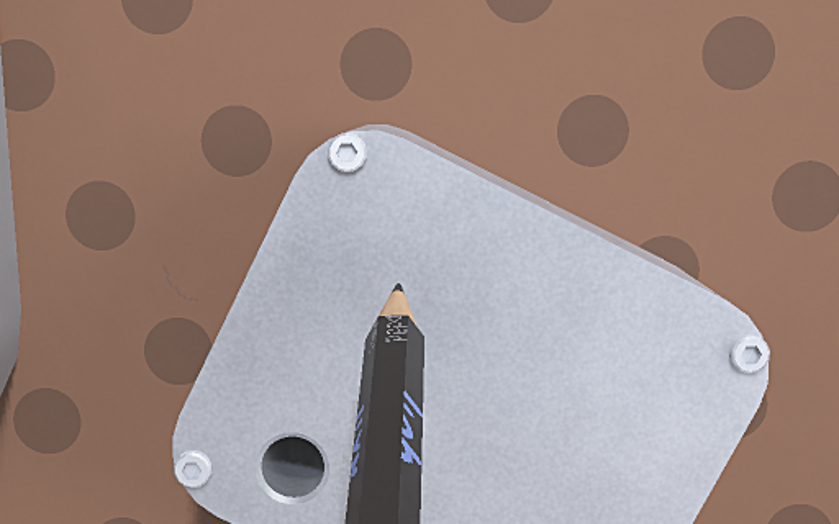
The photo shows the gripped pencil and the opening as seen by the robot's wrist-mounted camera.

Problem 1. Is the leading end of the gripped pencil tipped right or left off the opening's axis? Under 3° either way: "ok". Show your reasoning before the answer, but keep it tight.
Leading end at [398, 285]
50 mm back along its center line: [383, 503]
If it were straight, that would be at [387, 362]
The difference has a component of 4.4 px left
At about 9.94 px/mm, that's 4.4 / 9.94 = 0.4 mm
Its rear end leans asin(0.4 / 50) = 0° that way
Final answer: ok
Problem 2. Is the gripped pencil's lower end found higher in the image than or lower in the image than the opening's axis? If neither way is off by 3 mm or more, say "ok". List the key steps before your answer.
Leading end at [398, 285], opening at [292, 468]
Gap along the axis ≈ 13.9 mm
Pushed straight in, it lands at [400, 271]
Its miss has a component of 197.5 px up in the image
Scale that way ≈ 6.42 px/mm
Offset = 197.5 / 6.42 = 30.8 mm
Final answer: Higher
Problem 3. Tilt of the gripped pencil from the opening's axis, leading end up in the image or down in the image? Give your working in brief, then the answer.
Leading end at [398, 285]
50 mm back along its center line: [383, 503]
If it were straight, that would be at [387, 362]
The difference has a component of 147.2 px down in the image
At about 9.62 px/mm, that's 147.2 / 9.62 = 15.3 mm
Its rear end leans asin(15.3 / 50) = 18° that way, so its leading end points up in the image
Final answer: Up
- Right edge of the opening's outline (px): [324, 468]
